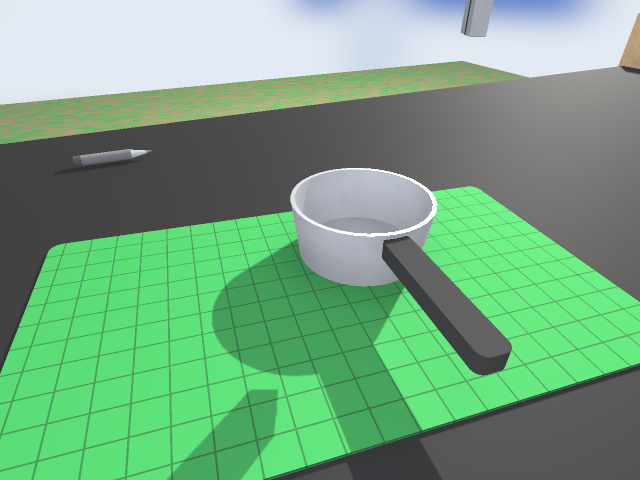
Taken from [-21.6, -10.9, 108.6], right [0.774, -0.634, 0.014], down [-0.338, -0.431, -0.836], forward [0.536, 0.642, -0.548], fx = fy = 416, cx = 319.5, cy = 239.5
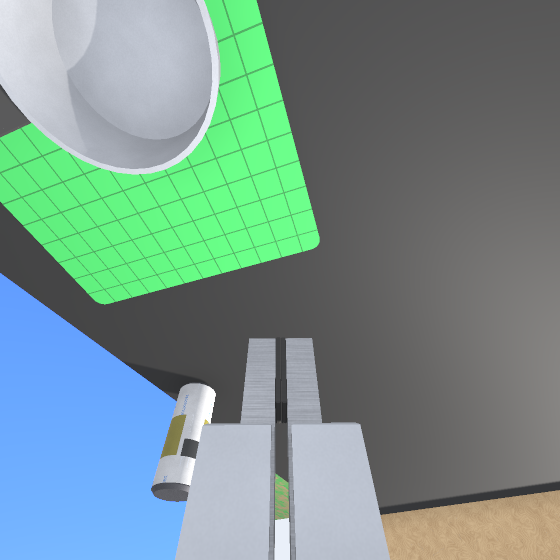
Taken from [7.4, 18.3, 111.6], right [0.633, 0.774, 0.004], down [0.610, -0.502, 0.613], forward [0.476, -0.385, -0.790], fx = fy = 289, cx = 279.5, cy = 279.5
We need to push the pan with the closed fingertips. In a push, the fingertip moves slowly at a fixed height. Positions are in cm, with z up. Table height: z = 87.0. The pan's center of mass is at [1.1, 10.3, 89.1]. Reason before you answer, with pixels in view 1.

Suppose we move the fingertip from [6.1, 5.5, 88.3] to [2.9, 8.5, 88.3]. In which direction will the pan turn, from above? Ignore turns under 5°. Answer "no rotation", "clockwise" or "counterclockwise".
Center of mass: [364, 234]
Path: [443, 246] to [392, 243]
Looking along the push, its line passes 0.1 cm left of the center of mass.
That leaves almost no lever to turn it.
Answer: no rotation
